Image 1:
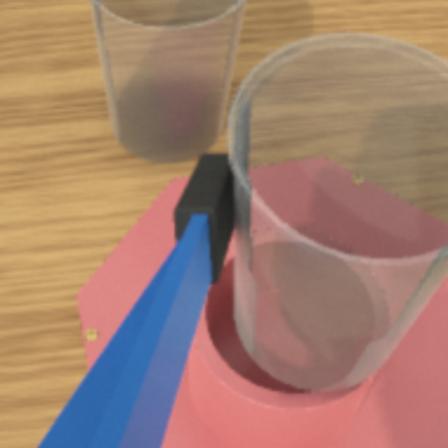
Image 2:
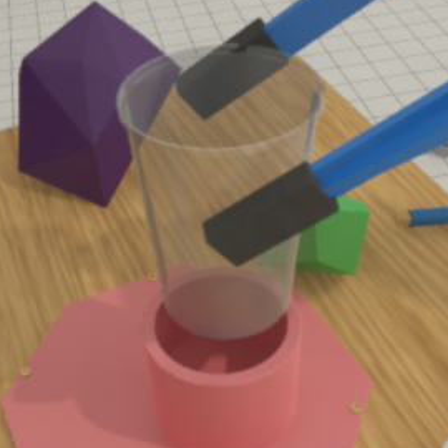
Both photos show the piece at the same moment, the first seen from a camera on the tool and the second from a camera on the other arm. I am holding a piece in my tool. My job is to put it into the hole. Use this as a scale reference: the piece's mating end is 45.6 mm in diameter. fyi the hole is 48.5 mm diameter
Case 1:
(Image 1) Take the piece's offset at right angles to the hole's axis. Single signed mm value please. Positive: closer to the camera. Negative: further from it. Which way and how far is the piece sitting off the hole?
2.0
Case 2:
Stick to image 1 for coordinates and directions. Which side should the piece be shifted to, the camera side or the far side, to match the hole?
The far side, 2.0 mm.
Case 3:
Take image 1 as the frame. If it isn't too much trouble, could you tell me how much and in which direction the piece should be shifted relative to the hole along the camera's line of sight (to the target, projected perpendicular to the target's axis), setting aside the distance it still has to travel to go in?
2.0 mm away from the camera
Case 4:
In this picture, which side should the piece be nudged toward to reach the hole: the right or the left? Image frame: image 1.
It should be nudged toward the left.
